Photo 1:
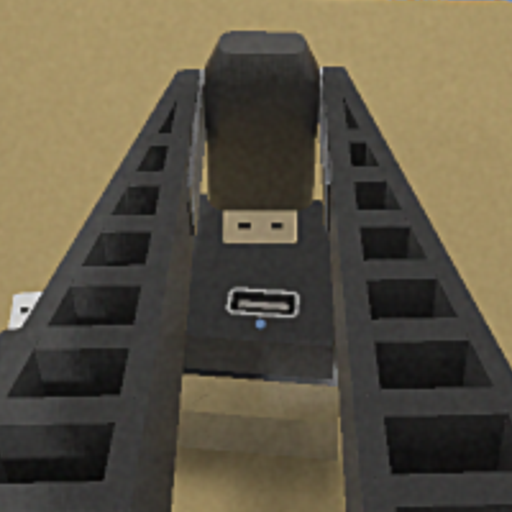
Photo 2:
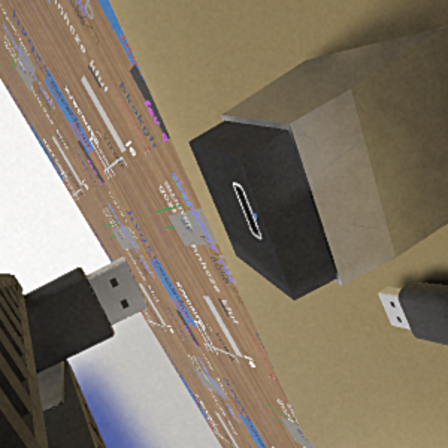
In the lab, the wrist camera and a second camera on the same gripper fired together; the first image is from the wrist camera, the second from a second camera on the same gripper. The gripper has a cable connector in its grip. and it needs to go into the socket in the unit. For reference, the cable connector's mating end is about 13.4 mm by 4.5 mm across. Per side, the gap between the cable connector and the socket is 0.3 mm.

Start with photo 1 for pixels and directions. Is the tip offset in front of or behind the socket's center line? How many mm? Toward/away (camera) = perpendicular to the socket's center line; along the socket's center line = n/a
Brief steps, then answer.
Photo 1: tip at [260, 234], socket at [263, 302]
Photo 2: tip at [136, 281], socket at [247, 211]
Let g be the gap along the axis, d the offset away from photo 1's camera, and s the offset to the right in photo 1
s ≈ 0.1 mm
In photo 1 it looks 11.8 mm out along the axis: 0.6 g + 0.8 d = 11.8
In photo 2 it looks 28.8 mm out along the axis: 0.97 g + 0.24 d - 0.05 s = 28.8
Solving: g = 32.0 mm, d = -9.2 mm
=> in front, 9.2 mm
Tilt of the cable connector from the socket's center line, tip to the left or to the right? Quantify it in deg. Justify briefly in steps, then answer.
Tip at [260, 234]
30 mm back along its center line: [261, 112]
If it were straight, that would be at [254, 113]
The difference has a component of 6.9 px to the right
At about 5.9 px/mm, that's 6.9 / 5.9 = 1.2 mm
Its tail end leans asin(1.2 / 30) = 2° that way, so its tip points to the left
=> left, 2°
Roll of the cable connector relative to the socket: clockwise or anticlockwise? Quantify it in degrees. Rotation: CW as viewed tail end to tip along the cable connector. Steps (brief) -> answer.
Across its tip, its midline runs from [224, 234] to [296, 234]
Matched to the socket, that would run from [225, 231] to [296, 237]
So it's rolled about 6° anticlockwise
=> anticlockwise, 6°
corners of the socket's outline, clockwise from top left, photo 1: [232, 290], [296, 294], [294, 315], [229, 310]
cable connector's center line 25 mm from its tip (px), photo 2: [44, 327]
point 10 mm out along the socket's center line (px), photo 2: [210, 231]
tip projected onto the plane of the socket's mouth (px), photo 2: [260, 213]
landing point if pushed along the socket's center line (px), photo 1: [265, 340]
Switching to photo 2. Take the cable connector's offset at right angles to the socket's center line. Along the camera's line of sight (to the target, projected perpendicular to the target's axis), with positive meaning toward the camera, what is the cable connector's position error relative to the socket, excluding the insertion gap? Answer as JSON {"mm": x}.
{"mm": 8.9}
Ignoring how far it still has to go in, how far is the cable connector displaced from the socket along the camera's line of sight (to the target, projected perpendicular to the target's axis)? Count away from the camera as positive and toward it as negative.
-8.9 mm
